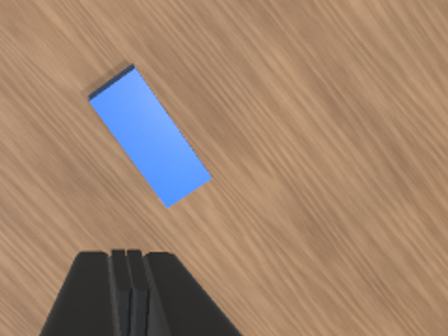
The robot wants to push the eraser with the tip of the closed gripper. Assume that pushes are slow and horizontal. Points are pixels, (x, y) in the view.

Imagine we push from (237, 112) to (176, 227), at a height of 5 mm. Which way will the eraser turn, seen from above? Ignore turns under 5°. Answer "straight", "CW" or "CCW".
CW
